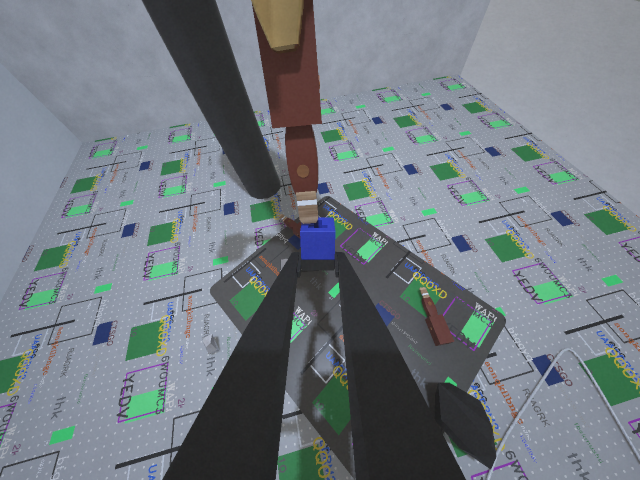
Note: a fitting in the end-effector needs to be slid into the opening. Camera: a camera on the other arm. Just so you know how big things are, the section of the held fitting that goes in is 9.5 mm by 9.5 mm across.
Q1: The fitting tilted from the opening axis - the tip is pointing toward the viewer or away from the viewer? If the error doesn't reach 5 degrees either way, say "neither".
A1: neither
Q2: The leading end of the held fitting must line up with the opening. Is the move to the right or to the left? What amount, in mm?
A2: right, 4 mm
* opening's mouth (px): [317, 223]
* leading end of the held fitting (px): [309, 220]
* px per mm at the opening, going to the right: 1.9
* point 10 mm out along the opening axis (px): [317, 205]
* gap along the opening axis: 2 mm
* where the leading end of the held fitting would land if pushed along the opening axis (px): [309, 223]
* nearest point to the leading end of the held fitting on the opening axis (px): [317, 220]
